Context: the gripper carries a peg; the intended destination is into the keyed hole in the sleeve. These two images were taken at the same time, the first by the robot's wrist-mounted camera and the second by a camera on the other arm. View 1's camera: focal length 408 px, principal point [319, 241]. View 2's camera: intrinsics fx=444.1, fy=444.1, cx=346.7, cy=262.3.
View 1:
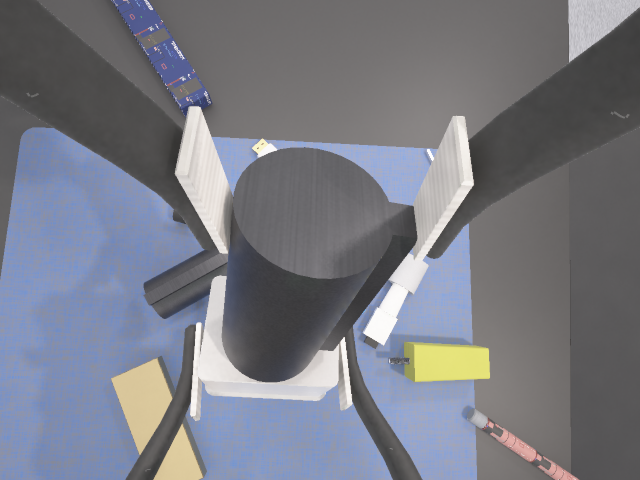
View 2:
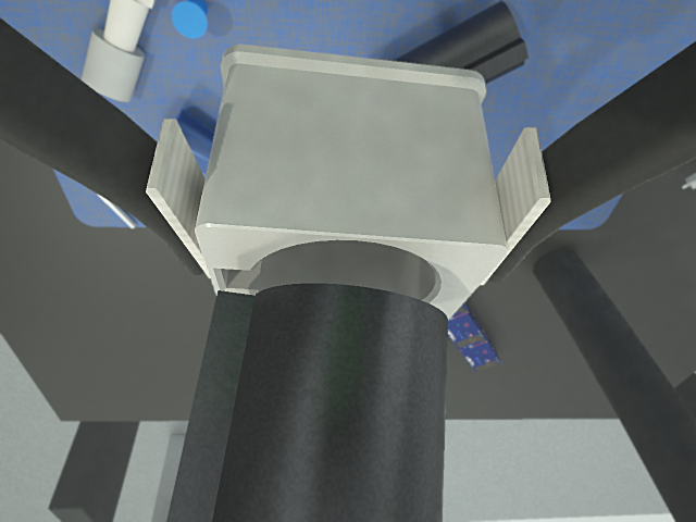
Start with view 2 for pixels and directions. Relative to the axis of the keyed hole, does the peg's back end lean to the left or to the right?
Left
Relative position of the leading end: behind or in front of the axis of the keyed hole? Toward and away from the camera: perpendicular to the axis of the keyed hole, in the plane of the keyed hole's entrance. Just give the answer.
In front
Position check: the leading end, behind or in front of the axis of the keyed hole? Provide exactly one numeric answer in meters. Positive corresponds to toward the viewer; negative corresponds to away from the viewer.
0.0031
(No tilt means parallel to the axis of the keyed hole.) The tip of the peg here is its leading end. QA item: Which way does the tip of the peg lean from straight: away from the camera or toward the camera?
The tip leans 7° toward the camera.
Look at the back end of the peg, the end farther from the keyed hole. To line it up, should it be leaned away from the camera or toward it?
Toward it
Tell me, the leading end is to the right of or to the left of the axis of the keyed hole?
Right
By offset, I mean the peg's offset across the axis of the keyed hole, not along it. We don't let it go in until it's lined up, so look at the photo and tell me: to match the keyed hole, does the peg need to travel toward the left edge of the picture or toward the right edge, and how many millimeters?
Toward the left edge, 1.1 mm
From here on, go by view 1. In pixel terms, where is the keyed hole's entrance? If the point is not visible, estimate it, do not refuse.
[273, 329]
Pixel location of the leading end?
[271, 333]
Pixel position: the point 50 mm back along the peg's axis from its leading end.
[294, 268]
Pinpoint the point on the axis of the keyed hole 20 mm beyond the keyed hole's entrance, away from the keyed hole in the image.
[275, 315]
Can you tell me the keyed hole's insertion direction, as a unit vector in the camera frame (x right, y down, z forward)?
[-0.14, 0.43, 0.89]
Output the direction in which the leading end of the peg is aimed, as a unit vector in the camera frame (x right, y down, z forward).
[-0.22, 0.54, 0.81]
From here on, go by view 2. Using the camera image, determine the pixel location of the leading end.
[349, 314]
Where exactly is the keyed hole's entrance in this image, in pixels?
[344, 289]
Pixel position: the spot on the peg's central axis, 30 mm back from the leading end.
[330, 490]
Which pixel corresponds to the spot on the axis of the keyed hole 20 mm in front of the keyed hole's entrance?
[342, 389]
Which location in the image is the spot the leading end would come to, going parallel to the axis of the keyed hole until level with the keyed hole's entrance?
[350, 283]
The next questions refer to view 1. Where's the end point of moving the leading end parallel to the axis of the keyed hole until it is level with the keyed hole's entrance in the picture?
[270, 337]
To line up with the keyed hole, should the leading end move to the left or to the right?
Right
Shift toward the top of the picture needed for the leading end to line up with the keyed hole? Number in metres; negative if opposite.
0.0032
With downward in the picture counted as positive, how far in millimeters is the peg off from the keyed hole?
+3.2 mm
